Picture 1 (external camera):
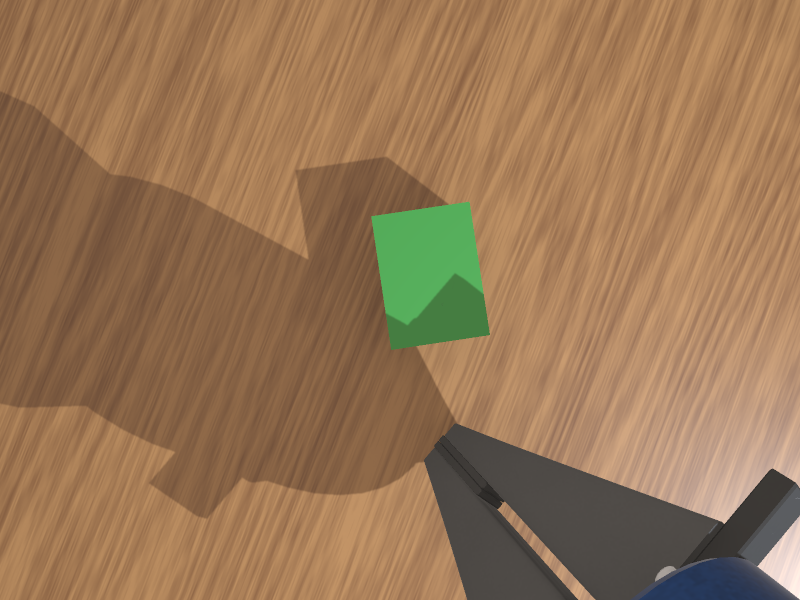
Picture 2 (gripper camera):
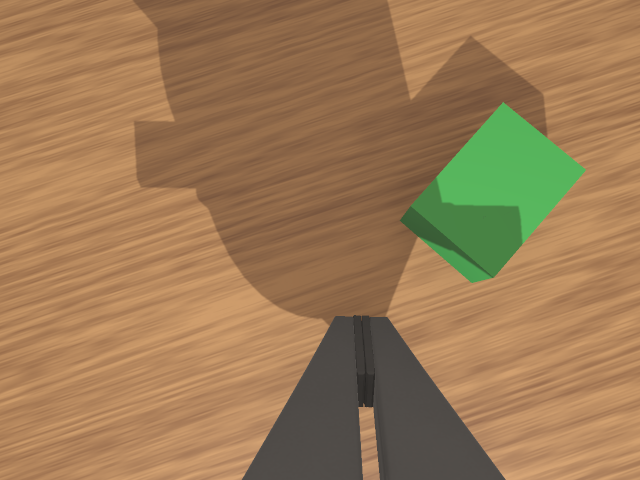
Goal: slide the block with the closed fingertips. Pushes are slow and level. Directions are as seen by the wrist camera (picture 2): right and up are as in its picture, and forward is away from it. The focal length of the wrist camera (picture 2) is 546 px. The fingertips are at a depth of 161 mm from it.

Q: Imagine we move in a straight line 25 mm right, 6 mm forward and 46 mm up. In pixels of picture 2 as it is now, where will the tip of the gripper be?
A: (439, 177)

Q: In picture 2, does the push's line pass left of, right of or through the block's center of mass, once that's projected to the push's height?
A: Left of it

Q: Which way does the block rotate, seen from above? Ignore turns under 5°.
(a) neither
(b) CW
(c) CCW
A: b
